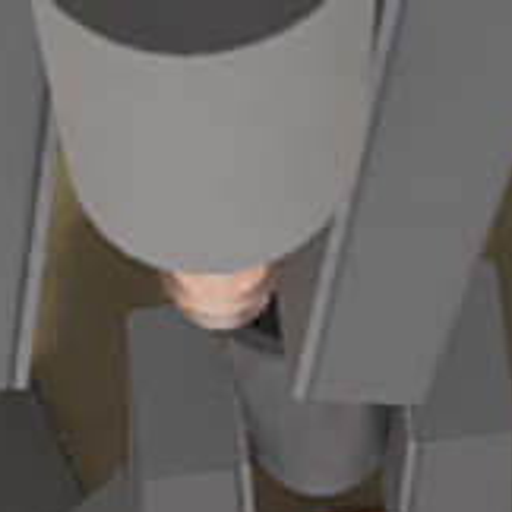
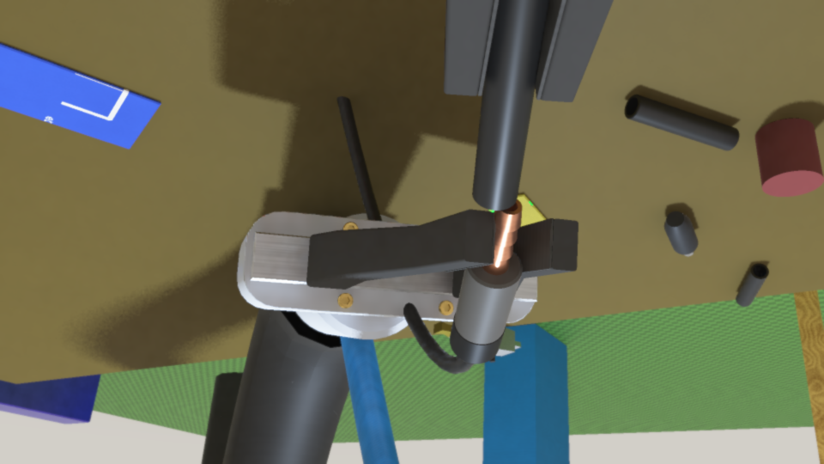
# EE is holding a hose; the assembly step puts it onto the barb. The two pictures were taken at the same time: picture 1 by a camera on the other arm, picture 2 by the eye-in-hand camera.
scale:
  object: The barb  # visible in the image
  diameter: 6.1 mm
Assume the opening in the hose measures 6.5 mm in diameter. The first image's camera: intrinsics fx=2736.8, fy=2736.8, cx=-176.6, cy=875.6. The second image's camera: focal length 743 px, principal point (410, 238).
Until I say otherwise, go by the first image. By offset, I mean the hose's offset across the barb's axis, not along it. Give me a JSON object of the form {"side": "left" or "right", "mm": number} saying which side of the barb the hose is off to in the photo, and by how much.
{"side": "right", "mm": 3}
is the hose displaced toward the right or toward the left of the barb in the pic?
toward the right
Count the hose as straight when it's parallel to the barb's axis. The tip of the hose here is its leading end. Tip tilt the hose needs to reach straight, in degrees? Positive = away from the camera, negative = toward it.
+5.1°
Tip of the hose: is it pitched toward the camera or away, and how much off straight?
Toward, 5.1°
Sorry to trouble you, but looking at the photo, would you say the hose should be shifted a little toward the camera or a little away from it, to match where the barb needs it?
toward
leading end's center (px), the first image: (292, 273)
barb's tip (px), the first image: (222, 281)
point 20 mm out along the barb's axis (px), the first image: (230, 394)
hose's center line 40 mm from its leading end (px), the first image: (319, 416)
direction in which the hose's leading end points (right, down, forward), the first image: [-0.21, -0.01, -0.98]
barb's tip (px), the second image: (510, 205)
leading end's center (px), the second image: (494, 195)
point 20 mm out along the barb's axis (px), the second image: (529, 131)
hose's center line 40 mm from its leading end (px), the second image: (519, 9)
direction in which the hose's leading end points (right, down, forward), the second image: [-0.01, 0.69, 0.73]
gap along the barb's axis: 2 mm
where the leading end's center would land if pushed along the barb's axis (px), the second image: (493, 202)
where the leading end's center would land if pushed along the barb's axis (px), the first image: (292, 260)
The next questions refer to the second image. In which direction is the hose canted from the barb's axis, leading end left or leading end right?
right
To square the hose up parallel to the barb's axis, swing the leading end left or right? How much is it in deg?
left, 4.2°
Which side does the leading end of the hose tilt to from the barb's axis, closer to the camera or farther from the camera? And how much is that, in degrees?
closer, 4.0°
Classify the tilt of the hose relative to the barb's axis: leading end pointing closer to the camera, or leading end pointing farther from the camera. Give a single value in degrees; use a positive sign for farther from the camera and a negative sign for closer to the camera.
-4.0
